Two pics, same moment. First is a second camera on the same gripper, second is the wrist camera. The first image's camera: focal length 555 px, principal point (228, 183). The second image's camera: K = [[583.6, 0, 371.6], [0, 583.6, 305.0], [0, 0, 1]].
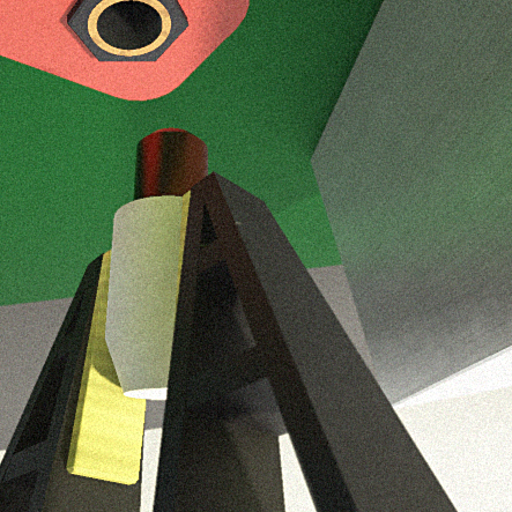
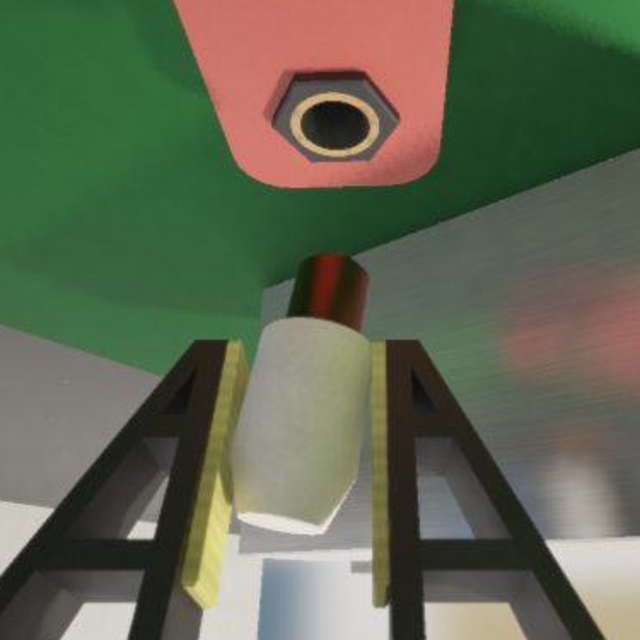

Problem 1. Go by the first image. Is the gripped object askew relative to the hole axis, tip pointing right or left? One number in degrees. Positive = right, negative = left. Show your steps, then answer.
Tip at (172, 141)
30 mm back along its center line: (167, 327)
If it were straight, that would be at (202, 321)
The difference has a component of 34.8 px left
At about 7.42 px/mm, that's 34.8 / 7.42 = 4.7 mm
Its tail end leans asin(4.7 / 30) = 9° that way, so its tip points right
=> 9
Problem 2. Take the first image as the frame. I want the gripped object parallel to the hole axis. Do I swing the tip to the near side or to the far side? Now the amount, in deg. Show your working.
If it were straight, the gripped object would be seen about 55° from end-on
It's seen about 58° from end-on
Its tail end leans 58 - 55 = 3° to the far side, so its tip points to the near side
=> 3° to the far side
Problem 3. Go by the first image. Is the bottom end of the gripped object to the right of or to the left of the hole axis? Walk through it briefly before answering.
Tip at (172, 141), hole at (130, 26)
Gap along the axis ≈ 23.9 mm
Pushed straight in, it lands at (155, 36)
Its miss has a component of 23.6 px right
Scale that way ≈ 5.58 px/mm
Offset = 23.6 / 5.58 = 4.2 mm
=> Right
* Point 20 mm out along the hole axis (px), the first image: (141, 114)
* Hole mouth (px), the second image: (335, 126)
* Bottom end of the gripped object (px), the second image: (336, 267)
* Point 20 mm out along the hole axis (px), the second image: (331, 227)
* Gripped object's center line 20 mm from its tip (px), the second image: (310, 385)
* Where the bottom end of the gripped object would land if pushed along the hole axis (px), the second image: (340, 147)
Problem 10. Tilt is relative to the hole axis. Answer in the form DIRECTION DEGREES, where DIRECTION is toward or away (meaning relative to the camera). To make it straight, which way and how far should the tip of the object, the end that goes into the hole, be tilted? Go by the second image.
toward 4
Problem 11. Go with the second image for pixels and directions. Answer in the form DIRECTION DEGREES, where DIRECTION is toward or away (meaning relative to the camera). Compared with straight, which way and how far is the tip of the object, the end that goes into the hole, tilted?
away 4
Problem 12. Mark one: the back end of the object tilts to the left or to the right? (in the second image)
left
